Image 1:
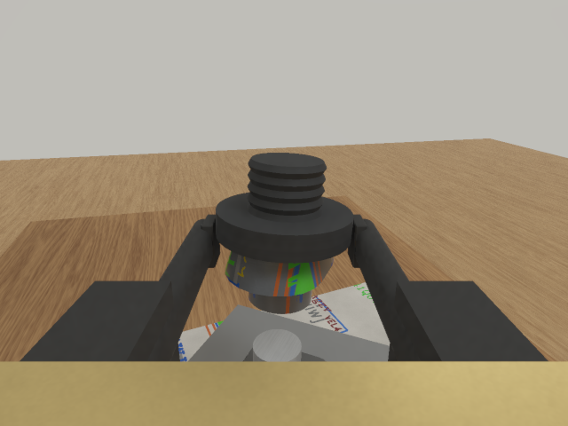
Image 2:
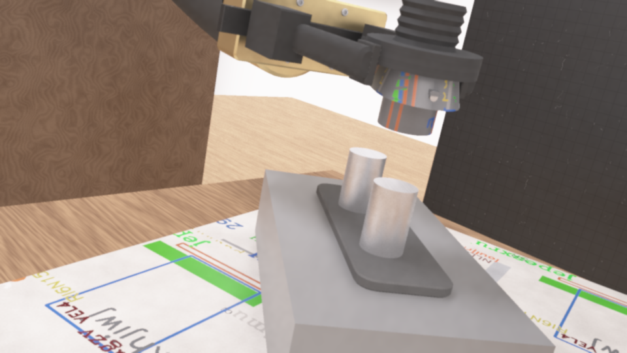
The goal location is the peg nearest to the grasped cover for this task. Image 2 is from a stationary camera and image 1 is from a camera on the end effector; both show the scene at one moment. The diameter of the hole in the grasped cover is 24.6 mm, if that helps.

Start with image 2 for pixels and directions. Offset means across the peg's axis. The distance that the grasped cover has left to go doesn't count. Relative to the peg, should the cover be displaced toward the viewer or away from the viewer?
Toward the viewer

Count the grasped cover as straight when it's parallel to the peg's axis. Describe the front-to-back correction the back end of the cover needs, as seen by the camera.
Leaning away from the camera

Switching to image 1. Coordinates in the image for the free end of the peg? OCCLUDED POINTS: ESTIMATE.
(277, 345)

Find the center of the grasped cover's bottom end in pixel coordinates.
(279, 296)

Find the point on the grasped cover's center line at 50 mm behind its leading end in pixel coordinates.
(285, 191)

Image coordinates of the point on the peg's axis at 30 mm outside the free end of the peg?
(277, 294)

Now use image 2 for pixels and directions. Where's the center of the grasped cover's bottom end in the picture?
(404, 127)

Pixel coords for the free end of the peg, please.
(396, 185)

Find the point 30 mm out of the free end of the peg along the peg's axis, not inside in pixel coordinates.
(409, 130)

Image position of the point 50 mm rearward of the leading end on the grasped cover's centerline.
(428, 29)

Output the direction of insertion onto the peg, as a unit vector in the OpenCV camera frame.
[-0.18, 0.94, 0.28]

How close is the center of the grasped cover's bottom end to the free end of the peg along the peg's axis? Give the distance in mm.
30.9 mm

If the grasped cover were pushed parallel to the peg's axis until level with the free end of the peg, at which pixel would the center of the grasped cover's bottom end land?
(391, 183)

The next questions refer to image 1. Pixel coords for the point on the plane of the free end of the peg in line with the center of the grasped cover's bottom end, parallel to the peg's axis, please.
(279, 349)
